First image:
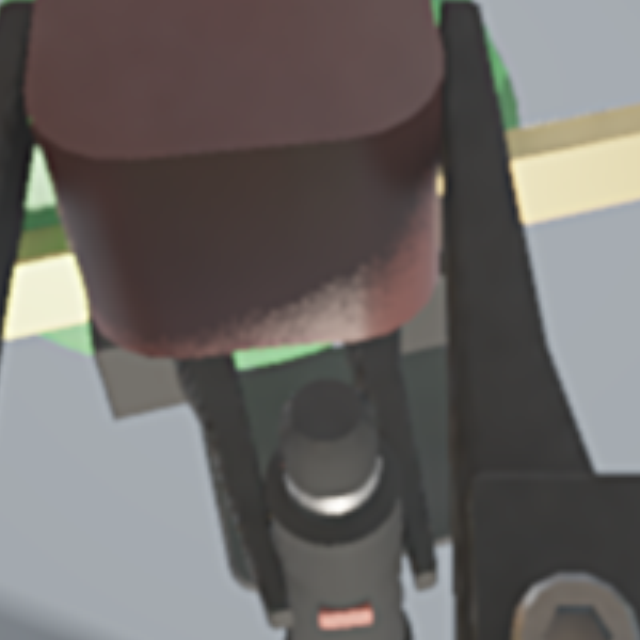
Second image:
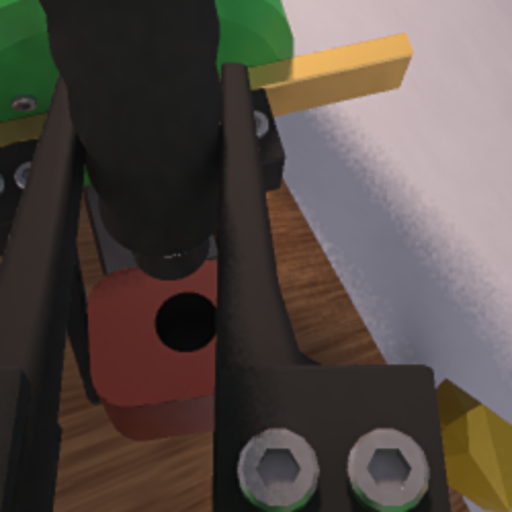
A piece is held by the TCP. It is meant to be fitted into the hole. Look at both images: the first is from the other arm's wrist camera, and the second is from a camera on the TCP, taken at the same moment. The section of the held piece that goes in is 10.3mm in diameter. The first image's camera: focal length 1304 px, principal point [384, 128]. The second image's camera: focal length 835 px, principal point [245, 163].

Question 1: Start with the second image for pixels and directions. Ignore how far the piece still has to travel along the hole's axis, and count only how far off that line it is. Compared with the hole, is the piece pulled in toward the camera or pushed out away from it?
Pulled in

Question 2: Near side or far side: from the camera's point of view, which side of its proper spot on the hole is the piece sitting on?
Near side
